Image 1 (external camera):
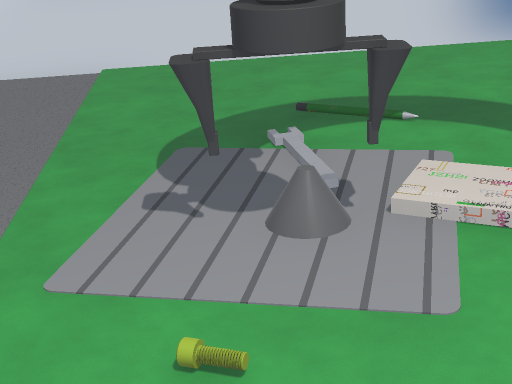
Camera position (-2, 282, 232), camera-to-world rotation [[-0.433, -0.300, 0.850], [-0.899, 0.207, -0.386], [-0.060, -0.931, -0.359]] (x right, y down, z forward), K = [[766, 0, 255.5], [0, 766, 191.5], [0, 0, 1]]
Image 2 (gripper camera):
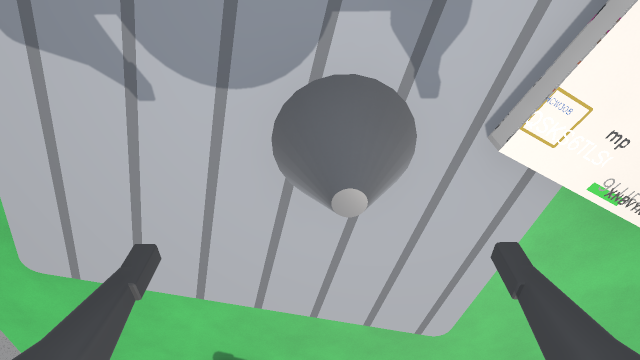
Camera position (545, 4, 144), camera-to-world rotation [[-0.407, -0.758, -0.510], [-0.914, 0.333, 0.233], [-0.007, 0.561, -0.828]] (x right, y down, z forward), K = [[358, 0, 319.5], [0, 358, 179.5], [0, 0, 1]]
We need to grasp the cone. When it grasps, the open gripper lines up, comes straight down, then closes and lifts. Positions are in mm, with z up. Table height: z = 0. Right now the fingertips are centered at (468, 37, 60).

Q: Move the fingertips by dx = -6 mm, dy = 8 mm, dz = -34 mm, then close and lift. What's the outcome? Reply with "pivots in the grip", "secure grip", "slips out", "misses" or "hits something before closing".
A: slips out

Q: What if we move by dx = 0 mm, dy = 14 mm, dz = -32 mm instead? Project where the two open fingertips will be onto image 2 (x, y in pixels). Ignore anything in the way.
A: (162, 204) and (426, 202)

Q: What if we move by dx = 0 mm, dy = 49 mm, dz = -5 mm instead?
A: (57, 279) and (348, 278)

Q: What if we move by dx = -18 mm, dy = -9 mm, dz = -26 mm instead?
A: (230, 226) and (498, 225)

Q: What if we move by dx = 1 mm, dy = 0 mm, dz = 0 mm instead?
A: (157, 248) and (491, 247)

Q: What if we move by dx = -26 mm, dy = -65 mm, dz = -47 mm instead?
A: (360, 167) and (614, 165)
